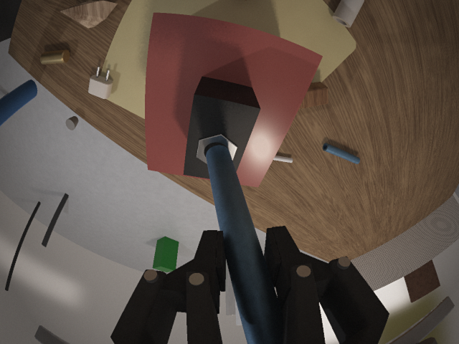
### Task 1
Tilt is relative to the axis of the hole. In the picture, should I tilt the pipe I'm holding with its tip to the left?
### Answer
No
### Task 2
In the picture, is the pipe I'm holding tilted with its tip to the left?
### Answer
Yes
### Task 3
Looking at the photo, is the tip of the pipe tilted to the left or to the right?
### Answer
To the left.
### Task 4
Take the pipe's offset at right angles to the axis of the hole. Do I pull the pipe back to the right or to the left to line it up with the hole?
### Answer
left
